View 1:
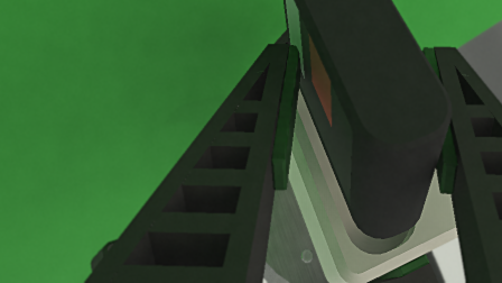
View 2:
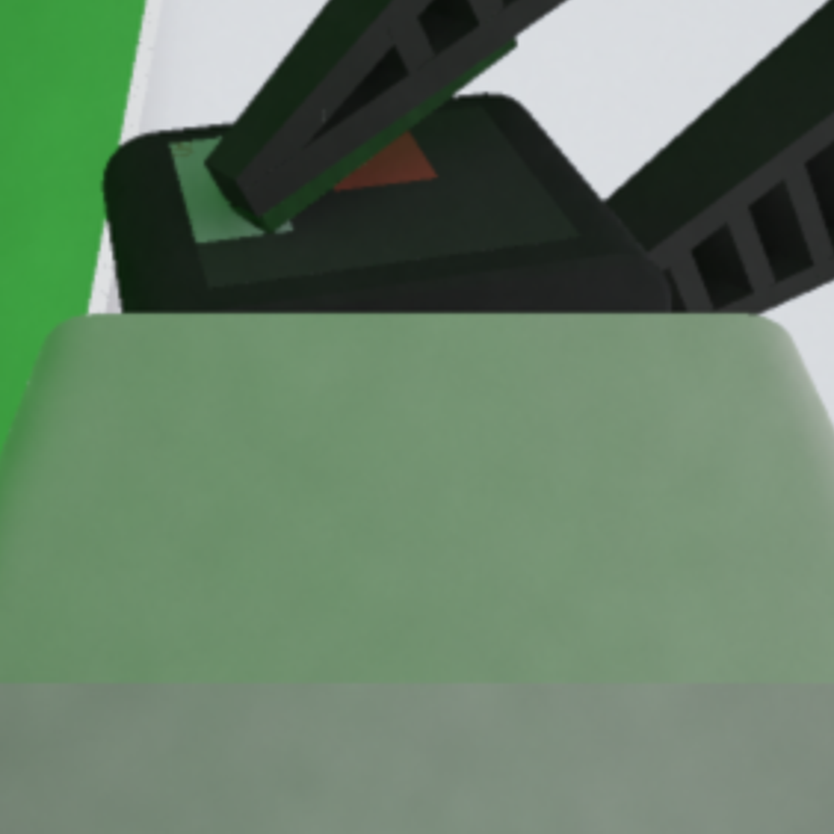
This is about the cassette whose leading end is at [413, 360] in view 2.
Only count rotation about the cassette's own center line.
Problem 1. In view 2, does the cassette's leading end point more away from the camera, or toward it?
toward
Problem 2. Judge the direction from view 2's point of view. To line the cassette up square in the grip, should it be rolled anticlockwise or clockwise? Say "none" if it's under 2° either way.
anticlockwise
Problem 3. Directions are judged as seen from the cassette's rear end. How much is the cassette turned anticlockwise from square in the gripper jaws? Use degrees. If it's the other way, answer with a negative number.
23
